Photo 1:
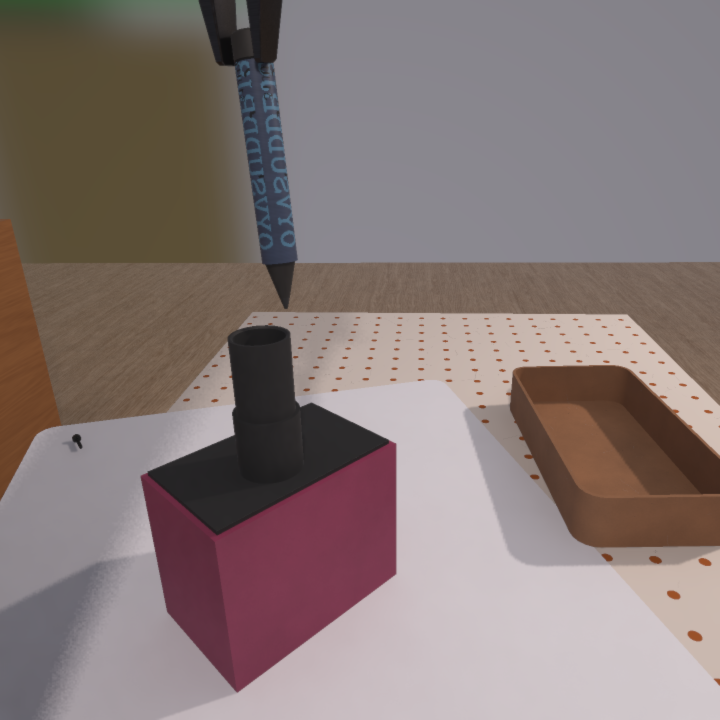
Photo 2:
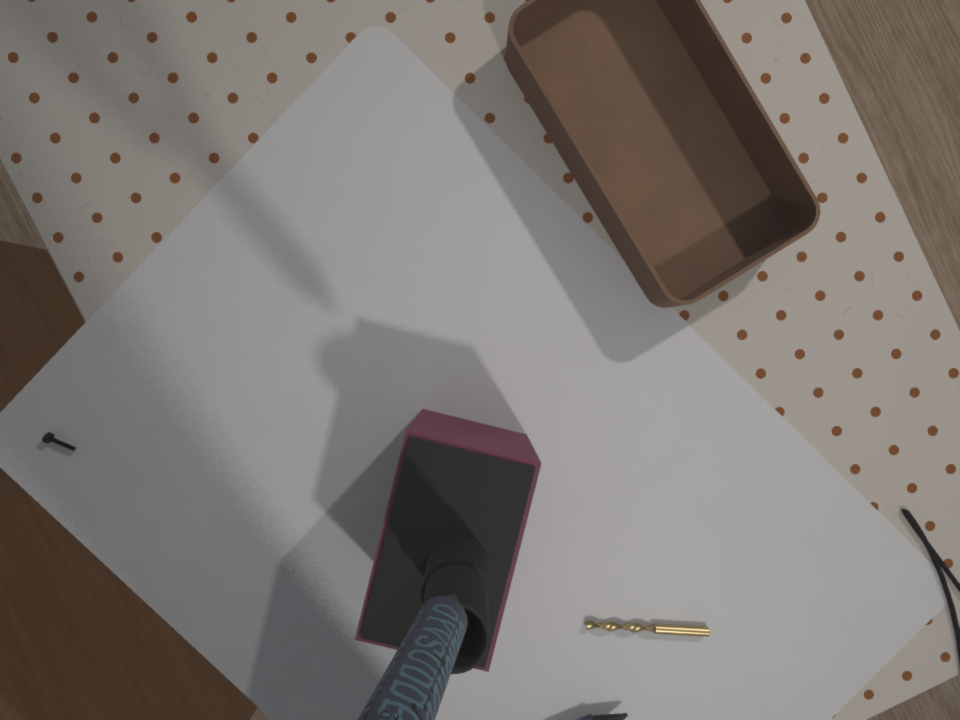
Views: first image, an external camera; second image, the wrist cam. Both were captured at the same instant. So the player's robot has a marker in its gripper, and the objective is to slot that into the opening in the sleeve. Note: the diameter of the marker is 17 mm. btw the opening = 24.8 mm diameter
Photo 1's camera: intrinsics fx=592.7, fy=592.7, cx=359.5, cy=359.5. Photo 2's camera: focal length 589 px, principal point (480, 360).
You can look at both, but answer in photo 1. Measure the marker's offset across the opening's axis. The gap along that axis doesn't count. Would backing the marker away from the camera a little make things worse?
Yes

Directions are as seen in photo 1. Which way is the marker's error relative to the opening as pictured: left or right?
Right

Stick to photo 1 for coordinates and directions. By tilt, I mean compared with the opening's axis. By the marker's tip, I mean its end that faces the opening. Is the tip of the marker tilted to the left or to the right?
The tip is tilted to the right.

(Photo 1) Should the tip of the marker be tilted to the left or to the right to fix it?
The tip should be tilted to the left.

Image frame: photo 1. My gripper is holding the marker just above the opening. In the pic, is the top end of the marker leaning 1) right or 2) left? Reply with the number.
2

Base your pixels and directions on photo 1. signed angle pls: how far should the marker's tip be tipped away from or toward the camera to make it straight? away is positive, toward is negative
+7.8°

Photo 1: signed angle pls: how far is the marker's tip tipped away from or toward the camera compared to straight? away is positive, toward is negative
-7.8°
